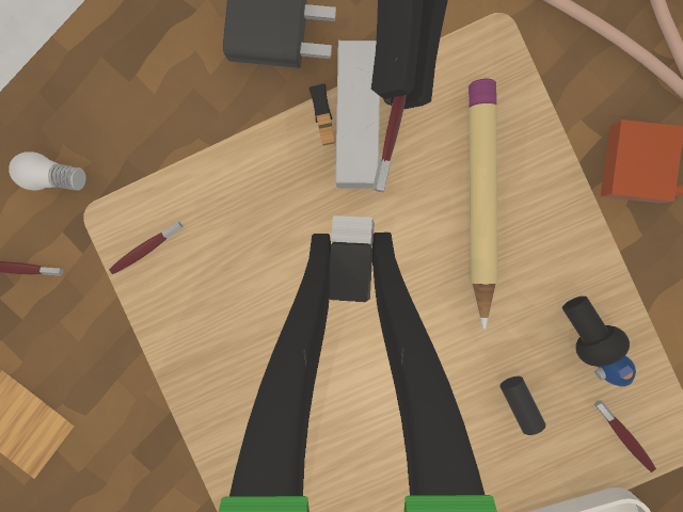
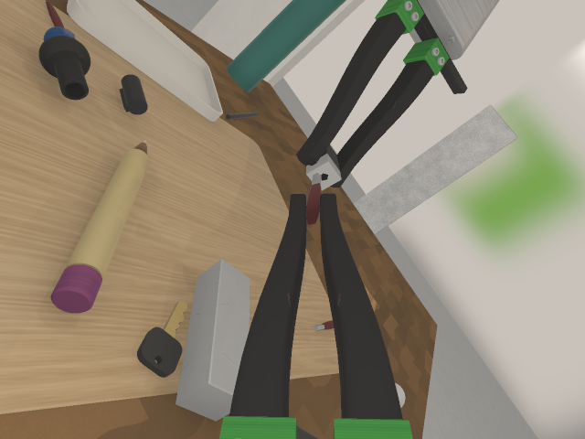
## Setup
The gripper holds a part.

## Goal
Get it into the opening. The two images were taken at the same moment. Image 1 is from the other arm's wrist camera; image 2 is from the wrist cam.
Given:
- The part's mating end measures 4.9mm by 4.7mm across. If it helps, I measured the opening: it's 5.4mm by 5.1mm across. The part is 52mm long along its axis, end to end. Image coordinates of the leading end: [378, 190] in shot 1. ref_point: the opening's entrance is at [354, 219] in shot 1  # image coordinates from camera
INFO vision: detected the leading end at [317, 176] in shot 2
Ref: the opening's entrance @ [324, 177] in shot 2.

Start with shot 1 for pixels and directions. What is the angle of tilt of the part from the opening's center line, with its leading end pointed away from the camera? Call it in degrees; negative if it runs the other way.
1
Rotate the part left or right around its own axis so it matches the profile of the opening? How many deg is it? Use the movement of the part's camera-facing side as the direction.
Can't tell exactly from this view: probably between 1° right and 30° right. I'd look again from closer, or from another side.
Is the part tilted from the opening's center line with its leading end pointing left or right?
left
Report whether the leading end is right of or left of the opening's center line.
right
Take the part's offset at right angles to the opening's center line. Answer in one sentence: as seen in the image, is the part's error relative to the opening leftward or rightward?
Its error is rightward.
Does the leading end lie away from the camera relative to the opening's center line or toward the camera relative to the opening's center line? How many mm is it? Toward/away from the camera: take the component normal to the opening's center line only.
toward, 0.9 mm
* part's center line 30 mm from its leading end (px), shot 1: [395, 117]
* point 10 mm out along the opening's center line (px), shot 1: [355, 194]
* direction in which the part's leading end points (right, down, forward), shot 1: [-0.23, 0.97, -0.03]
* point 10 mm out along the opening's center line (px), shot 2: [325, 186]
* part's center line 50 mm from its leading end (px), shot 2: [311, 220]
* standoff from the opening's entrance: 11.9 mm
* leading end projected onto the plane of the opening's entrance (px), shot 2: [316, 166]
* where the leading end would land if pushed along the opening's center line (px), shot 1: [376, 220]
